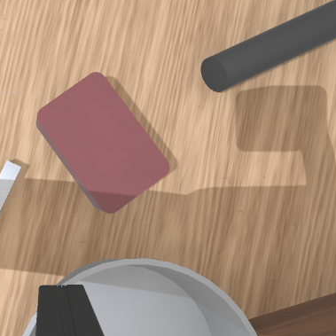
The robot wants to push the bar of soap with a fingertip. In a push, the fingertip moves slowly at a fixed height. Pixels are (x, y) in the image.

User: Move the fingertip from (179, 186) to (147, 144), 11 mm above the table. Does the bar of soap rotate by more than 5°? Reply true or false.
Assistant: true
